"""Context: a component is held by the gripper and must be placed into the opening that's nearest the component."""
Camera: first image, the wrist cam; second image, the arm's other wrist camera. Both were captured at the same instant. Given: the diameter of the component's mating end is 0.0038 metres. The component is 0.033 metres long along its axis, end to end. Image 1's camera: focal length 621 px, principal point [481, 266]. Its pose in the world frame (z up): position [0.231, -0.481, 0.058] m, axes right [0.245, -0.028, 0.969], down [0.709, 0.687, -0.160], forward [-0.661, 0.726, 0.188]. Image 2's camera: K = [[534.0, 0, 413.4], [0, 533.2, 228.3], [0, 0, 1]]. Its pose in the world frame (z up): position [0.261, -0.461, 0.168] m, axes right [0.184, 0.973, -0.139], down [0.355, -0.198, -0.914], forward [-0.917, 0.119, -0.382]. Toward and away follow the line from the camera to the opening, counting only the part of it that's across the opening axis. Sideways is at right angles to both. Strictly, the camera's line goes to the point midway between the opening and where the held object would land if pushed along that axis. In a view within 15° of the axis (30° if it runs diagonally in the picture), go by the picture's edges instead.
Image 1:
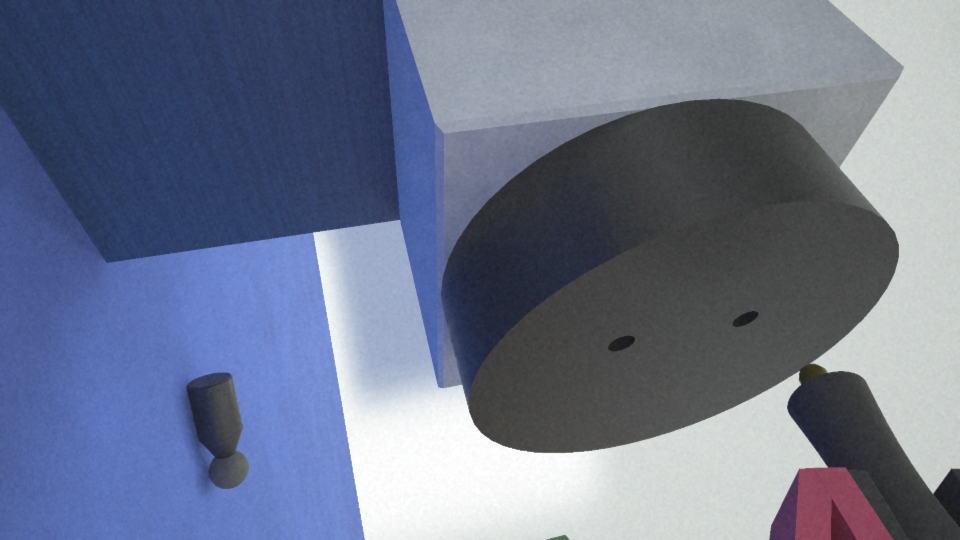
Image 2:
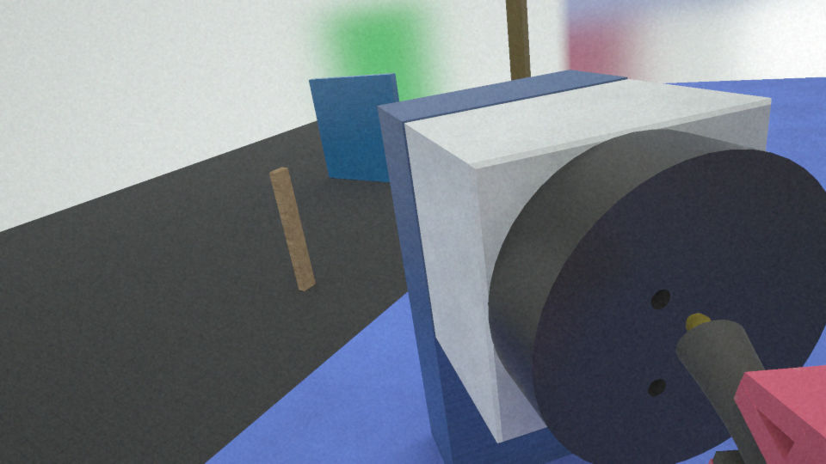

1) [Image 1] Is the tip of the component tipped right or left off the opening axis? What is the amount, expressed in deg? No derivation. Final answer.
right, 1 degree

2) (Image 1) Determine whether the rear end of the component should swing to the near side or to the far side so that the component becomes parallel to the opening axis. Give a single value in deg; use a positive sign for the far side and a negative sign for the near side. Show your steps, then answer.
If it were straight, the component would be seen about 73° from end-on
It's seen about 52° from end-on
Its rear end leans 73 - 52 = 21° to the near side, so its tip points to the far side
So: 21

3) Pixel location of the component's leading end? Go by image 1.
[809, 370]

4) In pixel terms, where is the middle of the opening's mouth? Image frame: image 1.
[745, 319]

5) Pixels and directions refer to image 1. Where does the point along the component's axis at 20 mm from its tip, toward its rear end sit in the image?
[890, 498]

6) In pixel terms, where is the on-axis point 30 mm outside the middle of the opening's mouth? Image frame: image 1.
[867, 519]

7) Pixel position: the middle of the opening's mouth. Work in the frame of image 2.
[660, 299]

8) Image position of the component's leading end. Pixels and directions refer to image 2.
[695, 319]

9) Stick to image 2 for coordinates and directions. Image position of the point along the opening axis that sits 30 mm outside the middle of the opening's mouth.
[815, 403]

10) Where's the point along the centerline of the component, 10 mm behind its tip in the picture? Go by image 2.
[726, 368]

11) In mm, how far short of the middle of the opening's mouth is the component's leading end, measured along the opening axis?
11.0 mm

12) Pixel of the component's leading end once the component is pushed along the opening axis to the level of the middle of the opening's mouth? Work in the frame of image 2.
[649, 289]

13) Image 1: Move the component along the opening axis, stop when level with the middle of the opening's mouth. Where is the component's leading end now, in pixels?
[768, 306]
